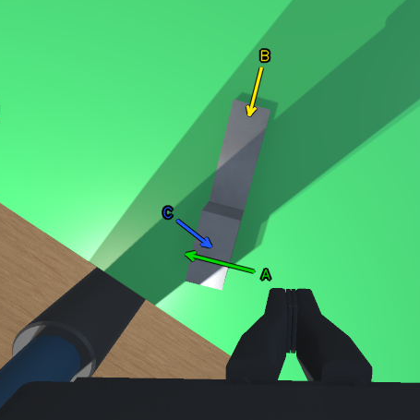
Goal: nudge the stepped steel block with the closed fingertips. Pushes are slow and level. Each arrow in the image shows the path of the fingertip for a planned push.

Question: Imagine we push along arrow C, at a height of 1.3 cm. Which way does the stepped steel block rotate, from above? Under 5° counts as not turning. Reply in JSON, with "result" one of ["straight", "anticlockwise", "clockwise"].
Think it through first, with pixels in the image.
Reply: The push goes from (177, 220) to (210, 246).
In the image, it goes mostly right.
The center of mass is at (222, 220).
The push's line passes below the center of mass.
Pushing right, below the center of mass, turns it counterclockwise.
Answer: {"result": "anticlockwise"}
